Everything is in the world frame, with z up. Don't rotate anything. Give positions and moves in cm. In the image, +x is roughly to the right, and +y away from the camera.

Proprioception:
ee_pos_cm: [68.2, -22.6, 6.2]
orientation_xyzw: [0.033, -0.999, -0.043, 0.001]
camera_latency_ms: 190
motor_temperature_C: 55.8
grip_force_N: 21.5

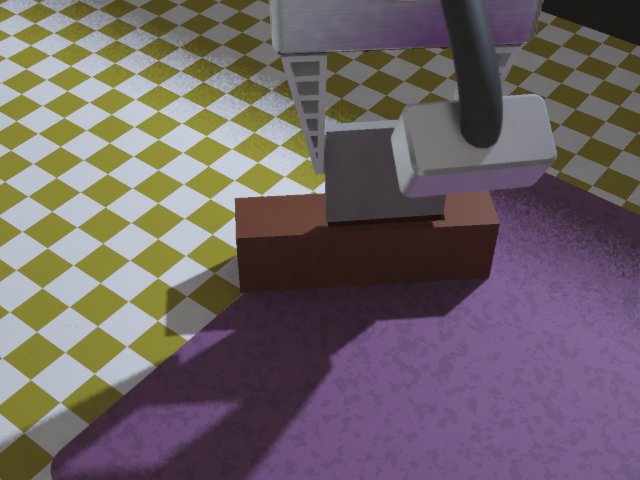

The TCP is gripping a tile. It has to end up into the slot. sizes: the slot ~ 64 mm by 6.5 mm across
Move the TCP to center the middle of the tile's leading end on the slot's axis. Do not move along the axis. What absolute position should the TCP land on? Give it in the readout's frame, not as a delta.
[68.3, -22.3, 6.2]
